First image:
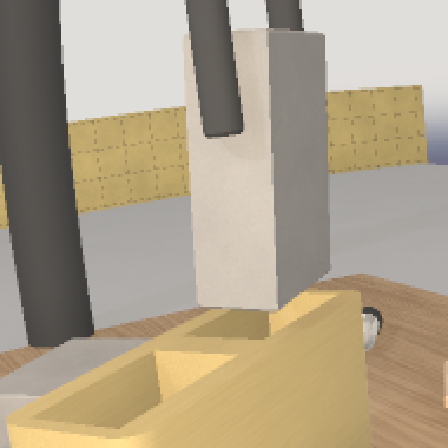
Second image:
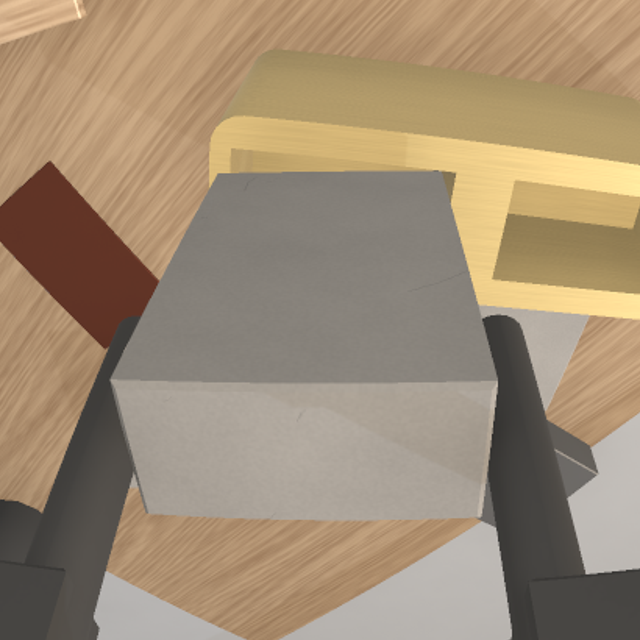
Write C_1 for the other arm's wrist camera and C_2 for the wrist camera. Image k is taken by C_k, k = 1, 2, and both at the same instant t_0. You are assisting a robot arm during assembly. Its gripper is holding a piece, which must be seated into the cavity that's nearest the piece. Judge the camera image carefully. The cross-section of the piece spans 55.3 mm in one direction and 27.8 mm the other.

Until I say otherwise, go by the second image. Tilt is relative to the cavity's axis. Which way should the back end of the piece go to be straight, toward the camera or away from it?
Away from the camera, by 4°.
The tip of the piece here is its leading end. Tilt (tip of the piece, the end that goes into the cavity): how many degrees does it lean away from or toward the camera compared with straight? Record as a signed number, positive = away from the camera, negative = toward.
4°
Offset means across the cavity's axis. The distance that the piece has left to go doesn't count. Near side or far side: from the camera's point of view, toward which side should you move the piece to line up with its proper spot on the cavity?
Far side
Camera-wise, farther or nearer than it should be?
Nearer
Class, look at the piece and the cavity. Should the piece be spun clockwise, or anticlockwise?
clockwise
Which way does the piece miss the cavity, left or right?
left
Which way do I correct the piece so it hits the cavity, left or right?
right
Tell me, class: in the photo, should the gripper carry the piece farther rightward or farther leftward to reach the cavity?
It should carry it farther rightward.
